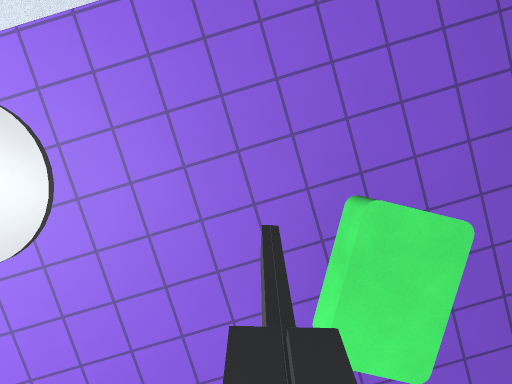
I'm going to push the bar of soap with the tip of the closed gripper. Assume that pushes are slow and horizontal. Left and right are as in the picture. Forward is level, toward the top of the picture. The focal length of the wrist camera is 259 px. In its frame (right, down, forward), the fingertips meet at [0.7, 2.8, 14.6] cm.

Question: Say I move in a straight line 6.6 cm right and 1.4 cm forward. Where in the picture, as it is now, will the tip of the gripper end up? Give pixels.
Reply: [386, 215]

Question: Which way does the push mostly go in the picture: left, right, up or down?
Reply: right

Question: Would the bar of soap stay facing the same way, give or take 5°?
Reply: No.

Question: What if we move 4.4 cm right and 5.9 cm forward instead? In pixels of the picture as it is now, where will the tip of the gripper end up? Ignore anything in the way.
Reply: [349, 134]

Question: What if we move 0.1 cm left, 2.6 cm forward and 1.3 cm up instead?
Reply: [268, 197]

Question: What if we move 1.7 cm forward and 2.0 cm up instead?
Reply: [271, 216]

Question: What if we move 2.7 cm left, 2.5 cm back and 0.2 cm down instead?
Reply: [221, 282]
